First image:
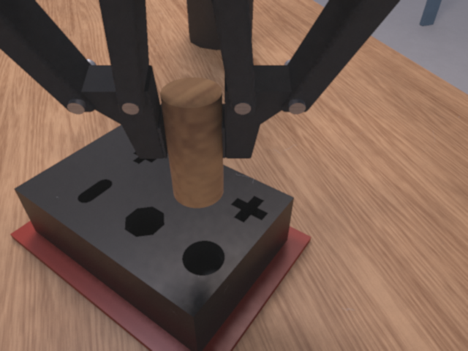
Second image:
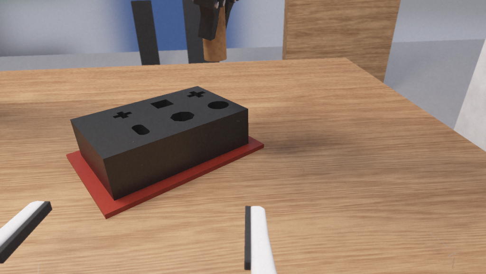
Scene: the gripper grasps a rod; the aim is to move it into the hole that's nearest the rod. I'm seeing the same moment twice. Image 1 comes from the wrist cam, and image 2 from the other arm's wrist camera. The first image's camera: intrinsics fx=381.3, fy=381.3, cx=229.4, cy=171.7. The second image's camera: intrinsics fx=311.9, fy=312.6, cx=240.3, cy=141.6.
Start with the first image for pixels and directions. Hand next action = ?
It's lined up and straight, so push it straight in.
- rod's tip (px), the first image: (198, 189)
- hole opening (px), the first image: (203, 257)
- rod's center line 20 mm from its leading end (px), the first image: (195, 148)
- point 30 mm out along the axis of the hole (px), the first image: (200, 211)
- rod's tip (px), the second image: (215, 58)
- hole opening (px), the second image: (218, 105)
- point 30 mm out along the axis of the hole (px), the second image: (216, 72)
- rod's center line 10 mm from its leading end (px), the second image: (214, 46)
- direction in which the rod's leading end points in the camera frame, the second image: [0.02, 0.87, 0.49]
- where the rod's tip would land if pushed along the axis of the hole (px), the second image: (218, 105)
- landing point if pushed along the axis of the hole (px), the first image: (203, 257)
